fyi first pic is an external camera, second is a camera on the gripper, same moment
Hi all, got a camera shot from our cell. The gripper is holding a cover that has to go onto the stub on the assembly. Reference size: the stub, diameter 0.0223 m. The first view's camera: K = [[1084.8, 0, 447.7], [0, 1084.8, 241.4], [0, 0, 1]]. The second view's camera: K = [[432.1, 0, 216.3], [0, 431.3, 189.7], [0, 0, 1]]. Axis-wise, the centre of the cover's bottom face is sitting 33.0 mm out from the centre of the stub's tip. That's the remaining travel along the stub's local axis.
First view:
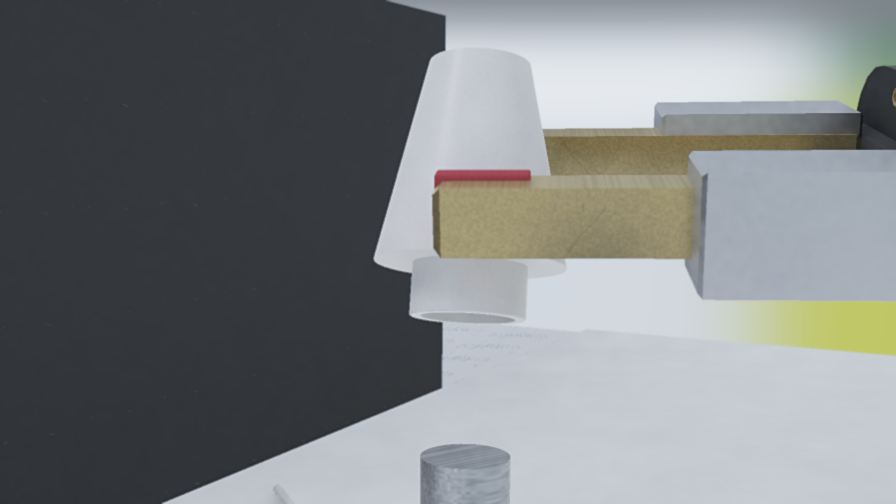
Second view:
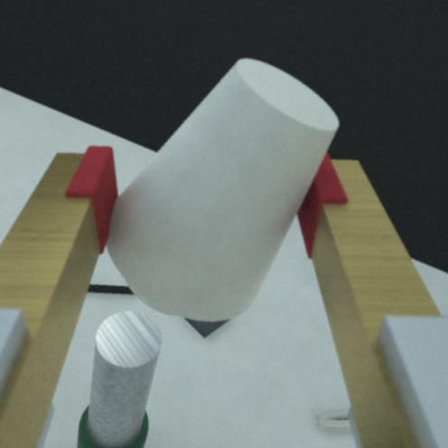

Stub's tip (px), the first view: (465, 455)
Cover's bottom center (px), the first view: (467, 318)
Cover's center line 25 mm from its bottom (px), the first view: (472, 220)
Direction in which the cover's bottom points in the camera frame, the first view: [-0.05, 0.98, -0.17]
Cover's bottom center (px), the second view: (168, 274)
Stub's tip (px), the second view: (129, 337)
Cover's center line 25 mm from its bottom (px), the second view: (205, 219)
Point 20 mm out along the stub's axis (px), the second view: (136, 299)
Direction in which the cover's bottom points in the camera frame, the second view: [-0.46, 0.71, 0.53]
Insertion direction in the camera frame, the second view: [-0.22, 0.80, 0.56]
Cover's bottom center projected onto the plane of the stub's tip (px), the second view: (153, 339)
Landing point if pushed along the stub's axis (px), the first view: (466, 446)
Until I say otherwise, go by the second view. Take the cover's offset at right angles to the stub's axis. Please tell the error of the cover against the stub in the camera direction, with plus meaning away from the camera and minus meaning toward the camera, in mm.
+0.6 mm
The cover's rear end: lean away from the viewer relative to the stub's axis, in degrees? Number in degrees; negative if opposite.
-1
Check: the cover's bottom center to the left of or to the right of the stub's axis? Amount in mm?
8.3 mm right
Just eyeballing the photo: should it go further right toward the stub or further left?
It should go further left.
